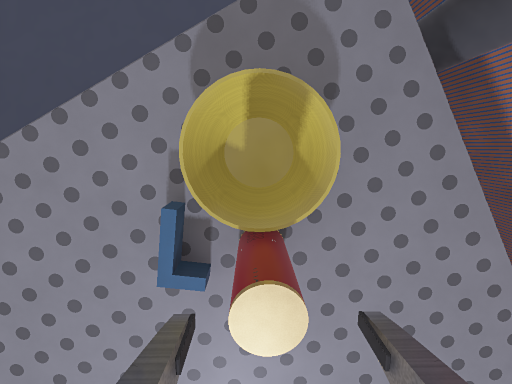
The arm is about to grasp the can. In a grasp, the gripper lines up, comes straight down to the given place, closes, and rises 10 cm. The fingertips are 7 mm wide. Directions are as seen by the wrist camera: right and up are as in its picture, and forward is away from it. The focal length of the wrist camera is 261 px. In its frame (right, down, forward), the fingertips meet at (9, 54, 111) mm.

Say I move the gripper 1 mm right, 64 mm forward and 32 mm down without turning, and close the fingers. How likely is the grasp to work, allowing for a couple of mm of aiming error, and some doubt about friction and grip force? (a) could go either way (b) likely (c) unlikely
a

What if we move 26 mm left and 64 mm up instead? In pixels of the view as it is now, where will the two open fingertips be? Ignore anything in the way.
(134, 168) and (297, 166)

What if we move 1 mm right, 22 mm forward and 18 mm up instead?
(207, 264) and (342, 262)

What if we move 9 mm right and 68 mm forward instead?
(232, 271) and (332, 269)

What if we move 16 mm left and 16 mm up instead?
(157, 282) and (319, 280)

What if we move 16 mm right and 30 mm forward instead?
(237, 292) and (364, 290)

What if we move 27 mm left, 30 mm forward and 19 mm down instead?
(158, 327) and (286, 325)

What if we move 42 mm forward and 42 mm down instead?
(212, 356) and (329, 355)

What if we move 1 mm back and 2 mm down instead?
(194, 325) and (358, 323)
